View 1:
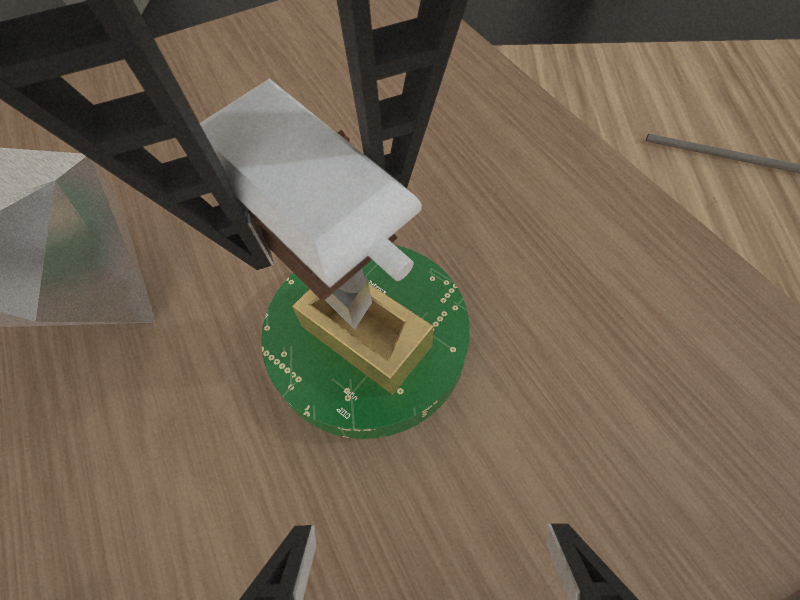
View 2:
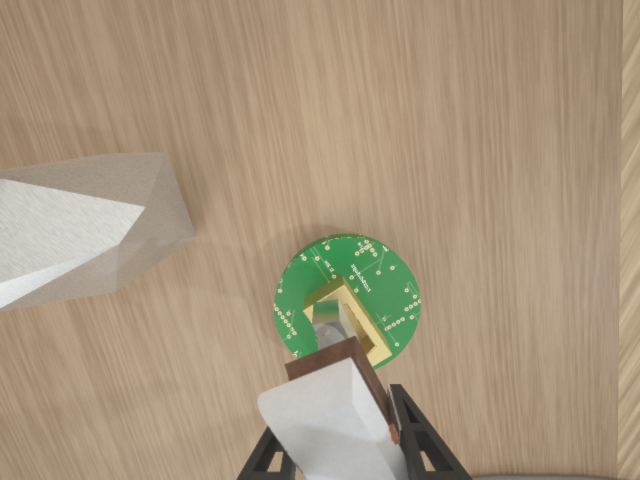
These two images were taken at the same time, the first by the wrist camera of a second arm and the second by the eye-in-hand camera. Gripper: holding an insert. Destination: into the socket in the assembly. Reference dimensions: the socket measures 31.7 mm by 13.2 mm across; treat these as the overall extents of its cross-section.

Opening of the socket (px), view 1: (361, 315)
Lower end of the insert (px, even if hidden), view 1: (337, 291)
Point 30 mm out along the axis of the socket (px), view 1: (348, 259)
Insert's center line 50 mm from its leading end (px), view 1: (302, 190)
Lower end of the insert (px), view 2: (338, 322)
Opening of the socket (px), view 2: (348, 333)
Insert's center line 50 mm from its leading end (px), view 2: (345, 431)
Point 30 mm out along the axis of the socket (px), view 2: (356, 378)
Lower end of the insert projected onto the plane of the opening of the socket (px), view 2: (337, 317)
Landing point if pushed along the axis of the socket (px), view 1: (339, 299)
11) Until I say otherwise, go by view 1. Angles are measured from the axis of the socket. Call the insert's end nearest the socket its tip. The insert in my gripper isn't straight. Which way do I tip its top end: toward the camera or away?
Away from the camera.
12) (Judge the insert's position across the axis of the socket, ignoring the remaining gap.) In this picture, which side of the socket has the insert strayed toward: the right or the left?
It has strayed toward the left.
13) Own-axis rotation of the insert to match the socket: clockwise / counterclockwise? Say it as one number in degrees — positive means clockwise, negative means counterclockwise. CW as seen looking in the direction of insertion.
-8
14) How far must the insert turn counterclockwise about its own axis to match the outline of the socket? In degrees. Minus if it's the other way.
8
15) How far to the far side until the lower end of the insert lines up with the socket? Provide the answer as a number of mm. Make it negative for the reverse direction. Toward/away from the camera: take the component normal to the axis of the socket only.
-8
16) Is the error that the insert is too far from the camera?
Yes
